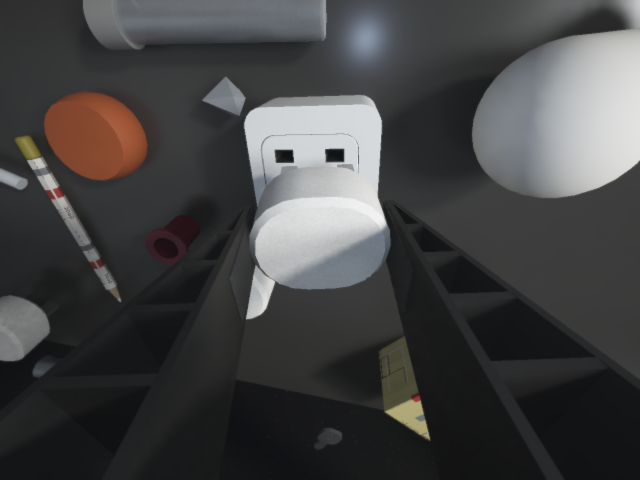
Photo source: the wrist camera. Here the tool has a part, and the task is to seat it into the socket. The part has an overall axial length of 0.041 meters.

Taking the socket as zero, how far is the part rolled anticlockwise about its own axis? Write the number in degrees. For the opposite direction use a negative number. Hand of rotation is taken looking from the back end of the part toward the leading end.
-1
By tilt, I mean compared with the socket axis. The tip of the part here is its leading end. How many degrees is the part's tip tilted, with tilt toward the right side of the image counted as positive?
-8°
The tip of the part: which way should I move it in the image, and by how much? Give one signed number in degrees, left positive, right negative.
-8°
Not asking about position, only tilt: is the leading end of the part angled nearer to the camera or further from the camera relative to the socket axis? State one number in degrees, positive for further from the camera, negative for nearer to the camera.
-3
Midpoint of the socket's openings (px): (310, 176)
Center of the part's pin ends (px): (318, 190)
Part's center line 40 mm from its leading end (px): (320, 249)
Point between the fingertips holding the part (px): (319, 222)
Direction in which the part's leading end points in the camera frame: [-0.02, -0.58, 0.81]
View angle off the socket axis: 21°
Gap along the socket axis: 9.2 mm
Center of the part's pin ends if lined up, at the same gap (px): (308, 184)
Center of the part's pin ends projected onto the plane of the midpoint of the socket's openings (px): (320, 182)
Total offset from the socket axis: 4.9 mm
